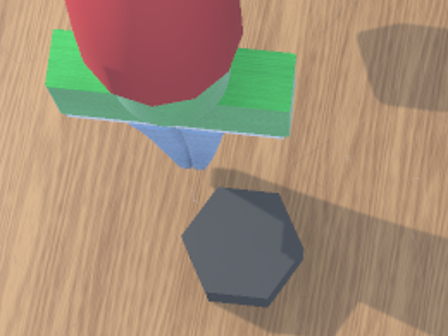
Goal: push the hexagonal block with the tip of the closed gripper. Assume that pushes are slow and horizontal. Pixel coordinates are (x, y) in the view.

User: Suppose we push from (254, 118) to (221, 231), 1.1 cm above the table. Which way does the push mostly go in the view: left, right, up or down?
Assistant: down

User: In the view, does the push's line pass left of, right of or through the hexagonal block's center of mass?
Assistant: Left of it

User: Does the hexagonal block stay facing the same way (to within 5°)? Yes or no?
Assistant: No
